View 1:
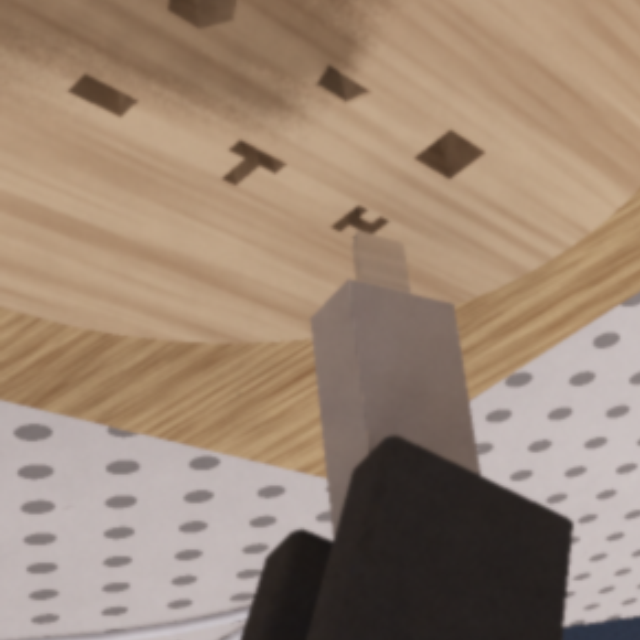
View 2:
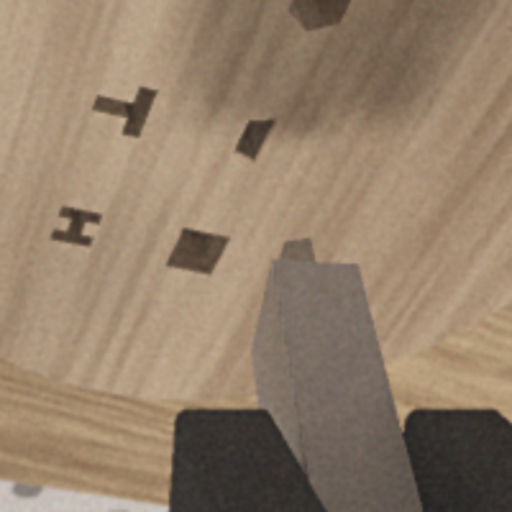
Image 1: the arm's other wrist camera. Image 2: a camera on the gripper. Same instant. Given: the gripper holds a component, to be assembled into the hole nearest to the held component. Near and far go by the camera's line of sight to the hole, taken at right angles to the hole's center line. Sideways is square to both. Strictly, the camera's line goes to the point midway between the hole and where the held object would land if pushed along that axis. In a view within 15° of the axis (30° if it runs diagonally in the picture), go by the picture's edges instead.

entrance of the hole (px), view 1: (341, 87)
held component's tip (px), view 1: (374, 242)
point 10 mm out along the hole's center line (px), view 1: (356, 157)
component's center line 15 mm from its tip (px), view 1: (391, 375)
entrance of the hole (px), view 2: (253, 139)
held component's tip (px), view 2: (292, 256)
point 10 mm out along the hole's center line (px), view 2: (270, 190)
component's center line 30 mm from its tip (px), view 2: (337, 496)
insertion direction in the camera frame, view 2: [-0.01, -0.70, 0.71]
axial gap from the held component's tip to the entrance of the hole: 21 mm
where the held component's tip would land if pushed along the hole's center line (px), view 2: (253, 138)
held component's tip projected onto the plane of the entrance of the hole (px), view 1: (340, 87)
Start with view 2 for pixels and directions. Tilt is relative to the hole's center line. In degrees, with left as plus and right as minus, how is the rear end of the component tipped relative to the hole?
+4°
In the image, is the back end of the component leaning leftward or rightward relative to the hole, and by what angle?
Leftward, 4°
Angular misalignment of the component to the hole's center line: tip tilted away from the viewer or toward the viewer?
away
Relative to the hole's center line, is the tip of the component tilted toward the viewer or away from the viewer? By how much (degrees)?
away, 3°
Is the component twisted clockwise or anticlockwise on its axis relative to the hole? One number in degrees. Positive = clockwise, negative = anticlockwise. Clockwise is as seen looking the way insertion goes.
-14
